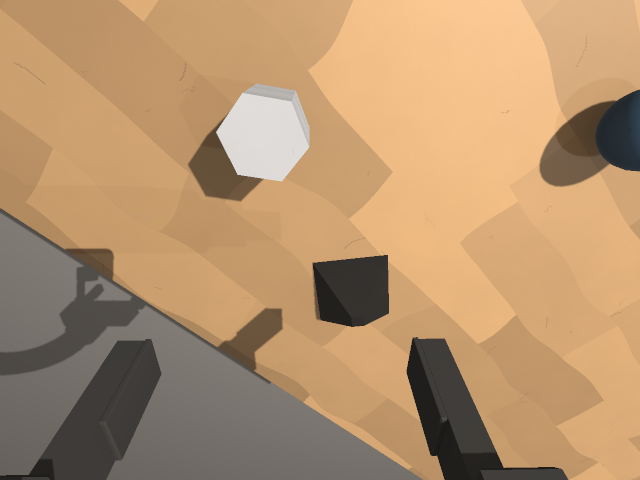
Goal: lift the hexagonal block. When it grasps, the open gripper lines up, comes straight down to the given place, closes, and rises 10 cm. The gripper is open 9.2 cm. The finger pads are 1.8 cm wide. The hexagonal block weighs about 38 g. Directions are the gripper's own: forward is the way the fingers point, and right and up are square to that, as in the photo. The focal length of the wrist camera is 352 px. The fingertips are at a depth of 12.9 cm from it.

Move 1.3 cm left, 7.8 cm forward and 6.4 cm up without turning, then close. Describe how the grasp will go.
It's held firmly, and lifts cleanly.
